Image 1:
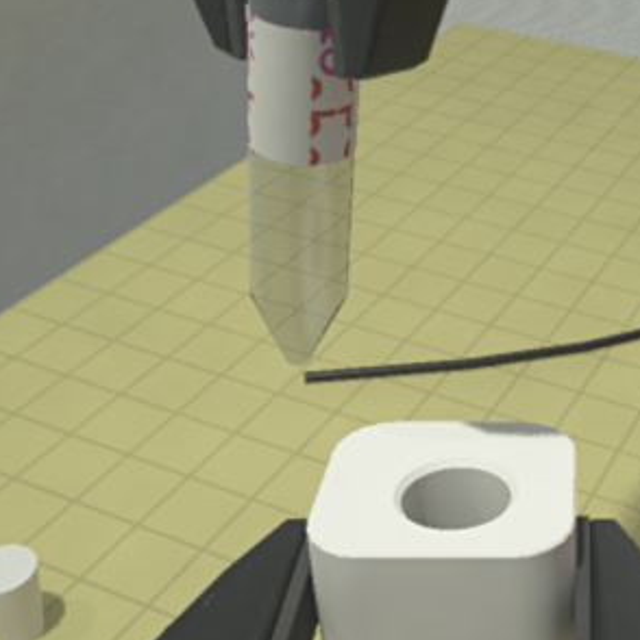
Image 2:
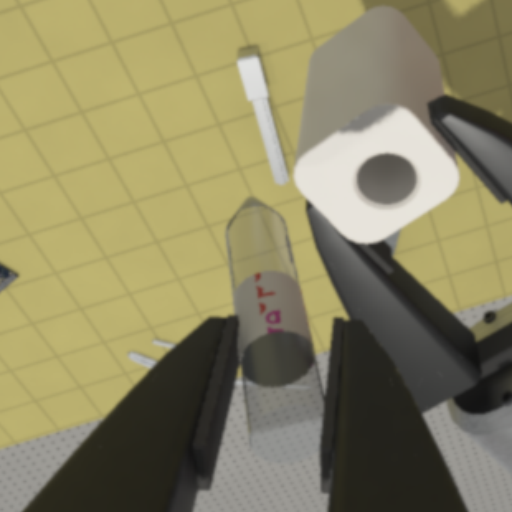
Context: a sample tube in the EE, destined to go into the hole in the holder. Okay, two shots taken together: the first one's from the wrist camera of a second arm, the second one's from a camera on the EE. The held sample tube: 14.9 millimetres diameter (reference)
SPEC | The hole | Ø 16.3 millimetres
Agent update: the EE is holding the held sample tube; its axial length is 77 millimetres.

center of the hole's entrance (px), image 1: x=455, y=492
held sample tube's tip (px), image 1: x=297, y=358
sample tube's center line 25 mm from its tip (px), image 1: x=300, y=224
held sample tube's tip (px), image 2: x=251, y=202
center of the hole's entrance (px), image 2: x=386, y=181
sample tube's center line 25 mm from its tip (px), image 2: x=261, y=260
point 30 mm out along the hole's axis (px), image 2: x=389, y=248
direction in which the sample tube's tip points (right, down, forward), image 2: [-0.22, -0.50, 0.84]
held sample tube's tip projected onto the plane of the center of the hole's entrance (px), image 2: x=256, y=180
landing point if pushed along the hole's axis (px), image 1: x=304, y=415

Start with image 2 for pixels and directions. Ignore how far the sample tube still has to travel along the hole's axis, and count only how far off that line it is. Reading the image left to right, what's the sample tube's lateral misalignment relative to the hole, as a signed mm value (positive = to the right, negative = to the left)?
-34.6 mm

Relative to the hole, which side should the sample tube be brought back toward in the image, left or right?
Right

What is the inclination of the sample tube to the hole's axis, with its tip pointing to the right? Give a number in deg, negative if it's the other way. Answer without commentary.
-11.7

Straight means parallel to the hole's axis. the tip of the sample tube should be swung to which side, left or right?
right
